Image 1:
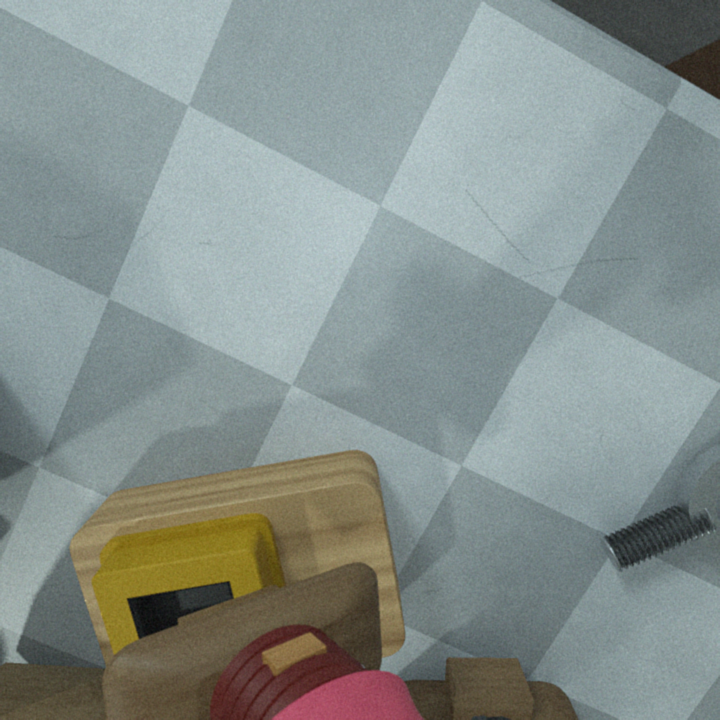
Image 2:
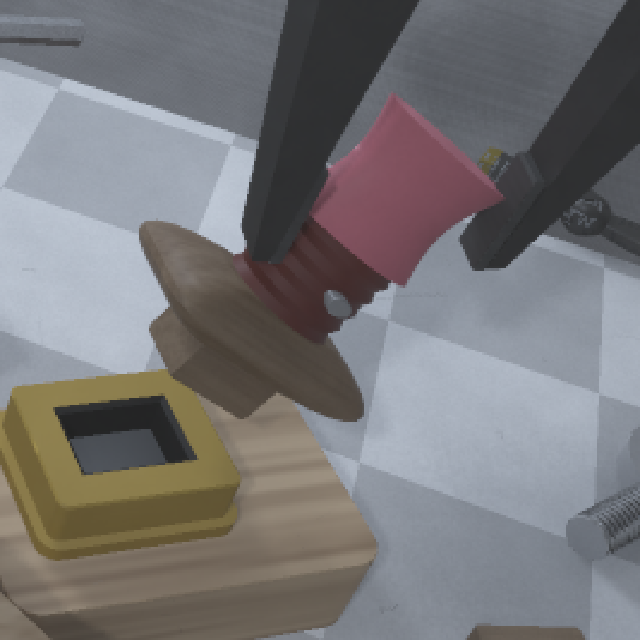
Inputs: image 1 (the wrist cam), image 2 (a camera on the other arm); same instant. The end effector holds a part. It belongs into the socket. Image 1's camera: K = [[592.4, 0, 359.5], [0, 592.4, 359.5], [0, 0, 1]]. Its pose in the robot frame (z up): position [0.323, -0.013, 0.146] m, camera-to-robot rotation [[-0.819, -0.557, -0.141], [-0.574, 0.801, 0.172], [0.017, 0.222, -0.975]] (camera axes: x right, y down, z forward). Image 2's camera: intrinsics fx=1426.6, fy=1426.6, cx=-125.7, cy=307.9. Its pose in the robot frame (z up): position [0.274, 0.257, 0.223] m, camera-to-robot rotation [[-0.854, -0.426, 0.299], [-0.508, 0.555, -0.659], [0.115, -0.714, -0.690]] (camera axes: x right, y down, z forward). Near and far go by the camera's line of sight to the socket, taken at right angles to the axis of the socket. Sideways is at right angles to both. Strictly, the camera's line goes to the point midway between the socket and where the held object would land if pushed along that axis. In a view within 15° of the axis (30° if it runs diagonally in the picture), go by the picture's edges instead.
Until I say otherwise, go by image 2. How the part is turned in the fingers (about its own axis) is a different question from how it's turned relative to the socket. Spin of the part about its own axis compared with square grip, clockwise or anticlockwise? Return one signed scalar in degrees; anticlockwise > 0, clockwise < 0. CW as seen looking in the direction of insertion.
2

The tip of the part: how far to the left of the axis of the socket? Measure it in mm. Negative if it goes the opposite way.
-7.8

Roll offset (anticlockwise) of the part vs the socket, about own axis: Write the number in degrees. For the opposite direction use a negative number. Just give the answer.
-9

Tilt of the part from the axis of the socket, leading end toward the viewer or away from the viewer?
toward

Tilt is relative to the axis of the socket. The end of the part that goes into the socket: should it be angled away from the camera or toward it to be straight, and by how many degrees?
Away from the camera, 24°

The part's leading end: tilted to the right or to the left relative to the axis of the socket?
left

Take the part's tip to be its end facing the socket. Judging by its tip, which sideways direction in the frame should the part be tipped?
Right

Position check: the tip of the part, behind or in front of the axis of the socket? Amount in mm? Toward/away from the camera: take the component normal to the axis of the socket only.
10.0 mm behind

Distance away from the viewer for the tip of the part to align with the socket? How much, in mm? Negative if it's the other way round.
-10.0
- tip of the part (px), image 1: (230, 632)
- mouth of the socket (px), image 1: (187, 622)
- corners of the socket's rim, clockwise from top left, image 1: (132, 601), (226, 585), (240, 642), (149, 657)
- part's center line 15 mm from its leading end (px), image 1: (262, 669)
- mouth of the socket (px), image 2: (124, 433)
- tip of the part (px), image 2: (194, 374)
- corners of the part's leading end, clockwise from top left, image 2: (148, 330), (216, 373), (239, 419), (170, 376)
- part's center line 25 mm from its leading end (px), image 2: (297, 282)
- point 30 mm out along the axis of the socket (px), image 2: (166, 316)
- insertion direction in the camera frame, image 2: [-0.11, 0.71, 0.69]
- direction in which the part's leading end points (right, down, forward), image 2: [-0.63, 0.66, 0.40]
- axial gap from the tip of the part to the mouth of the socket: 10.4 mm
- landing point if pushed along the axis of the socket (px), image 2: (179, 412)
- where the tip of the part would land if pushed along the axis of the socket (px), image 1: (239, 599)

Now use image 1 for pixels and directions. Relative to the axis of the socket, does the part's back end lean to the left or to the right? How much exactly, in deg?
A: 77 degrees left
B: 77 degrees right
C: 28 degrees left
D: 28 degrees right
D

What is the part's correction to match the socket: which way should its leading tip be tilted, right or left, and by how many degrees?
Right, 28 degrees

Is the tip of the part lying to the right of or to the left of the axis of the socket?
right
